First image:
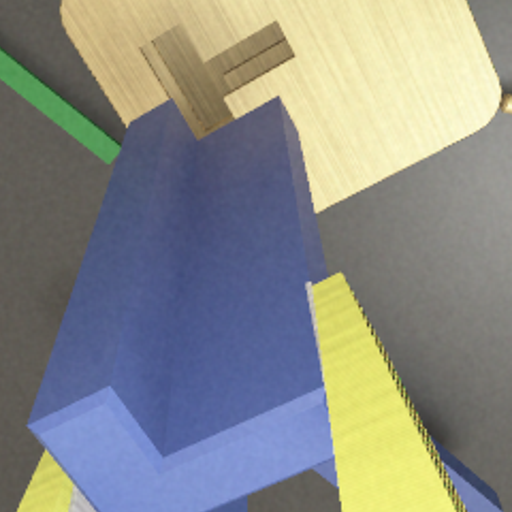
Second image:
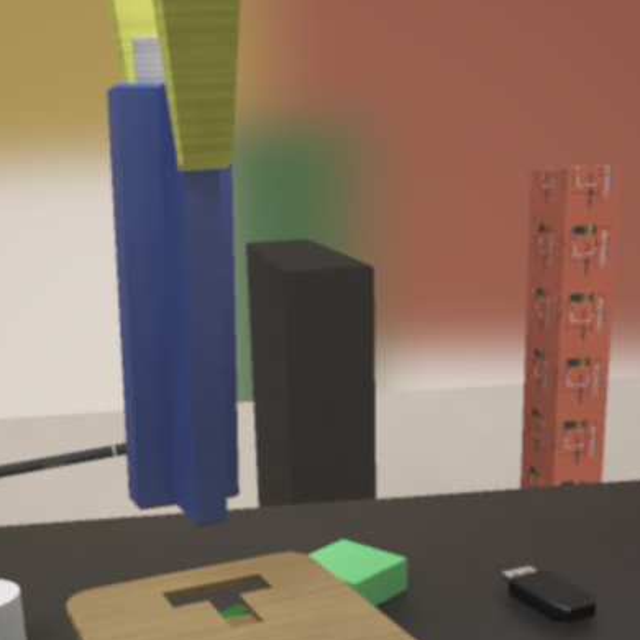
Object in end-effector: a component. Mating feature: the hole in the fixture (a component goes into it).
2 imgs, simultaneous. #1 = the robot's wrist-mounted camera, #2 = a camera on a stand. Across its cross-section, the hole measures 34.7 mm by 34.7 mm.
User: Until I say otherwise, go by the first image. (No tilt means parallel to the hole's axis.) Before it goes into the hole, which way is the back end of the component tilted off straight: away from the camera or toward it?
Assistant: The back end is tilted 2° toward the camera.

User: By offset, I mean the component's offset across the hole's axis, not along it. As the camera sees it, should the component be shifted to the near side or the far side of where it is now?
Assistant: the near side

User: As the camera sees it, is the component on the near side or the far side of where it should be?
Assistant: the far side

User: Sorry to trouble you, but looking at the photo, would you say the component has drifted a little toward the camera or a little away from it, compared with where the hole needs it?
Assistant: away

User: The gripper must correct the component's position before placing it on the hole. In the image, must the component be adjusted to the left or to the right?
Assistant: To the right
